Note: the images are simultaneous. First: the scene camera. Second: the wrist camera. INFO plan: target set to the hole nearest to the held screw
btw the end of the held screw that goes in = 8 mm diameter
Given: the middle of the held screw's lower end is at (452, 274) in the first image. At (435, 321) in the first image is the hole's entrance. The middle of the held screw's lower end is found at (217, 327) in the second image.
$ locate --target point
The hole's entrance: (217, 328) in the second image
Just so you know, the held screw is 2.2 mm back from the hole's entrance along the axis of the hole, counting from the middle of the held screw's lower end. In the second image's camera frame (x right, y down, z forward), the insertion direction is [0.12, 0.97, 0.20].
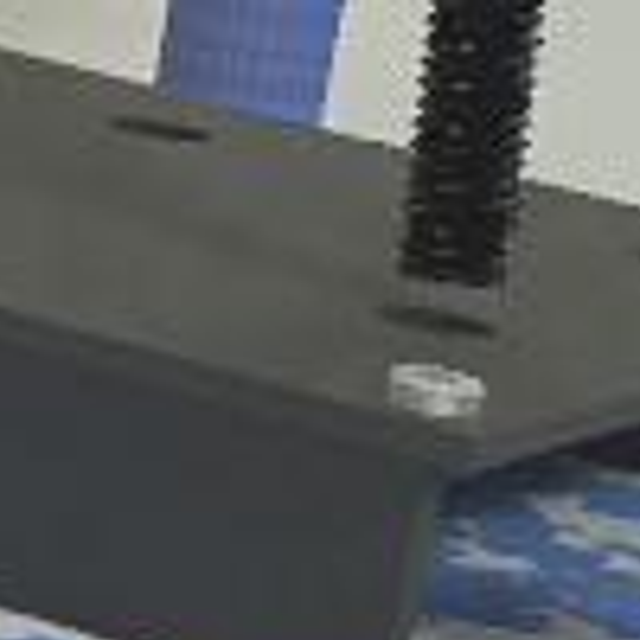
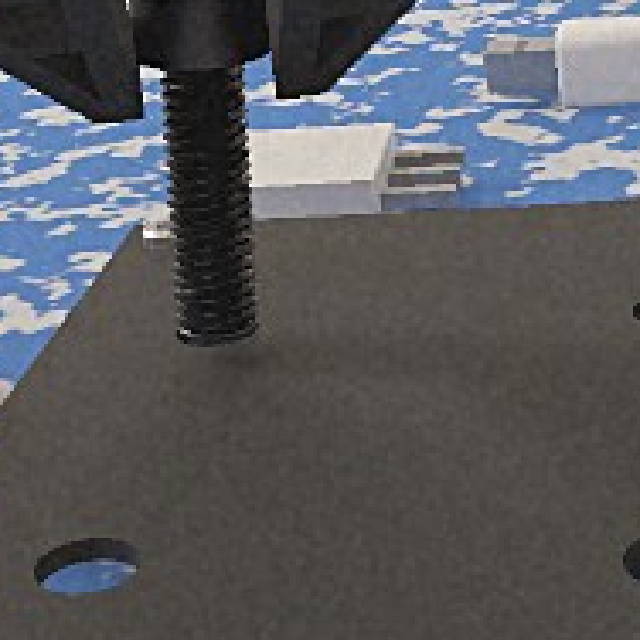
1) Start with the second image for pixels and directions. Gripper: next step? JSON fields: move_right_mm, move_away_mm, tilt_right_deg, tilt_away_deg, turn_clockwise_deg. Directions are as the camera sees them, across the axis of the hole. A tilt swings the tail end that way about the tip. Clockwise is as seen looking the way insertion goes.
{"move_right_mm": -0.1, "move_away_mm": 4.9, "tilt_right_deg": -4, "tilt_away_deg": -1, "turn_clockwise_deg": 0}
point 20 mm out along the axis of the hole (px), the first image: (500, 2)
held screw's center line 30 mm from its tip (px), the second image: (198, 15)
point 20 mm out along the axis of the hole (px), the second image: (189, 133)
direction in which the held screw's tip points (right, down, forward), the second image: [0.05, 0.98, 0.17]
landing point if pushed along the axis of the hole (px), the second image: (220, 348)
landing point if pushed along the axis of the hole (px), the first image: (445, 309)

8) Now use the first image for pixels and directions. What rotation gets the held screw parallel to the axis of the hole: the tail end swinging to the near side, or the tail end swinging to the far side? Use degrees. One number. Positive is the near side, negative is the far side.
-1

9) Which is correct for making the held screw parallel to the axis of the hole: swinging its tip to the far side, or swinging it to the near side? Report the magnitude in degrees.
near side, 1 deg
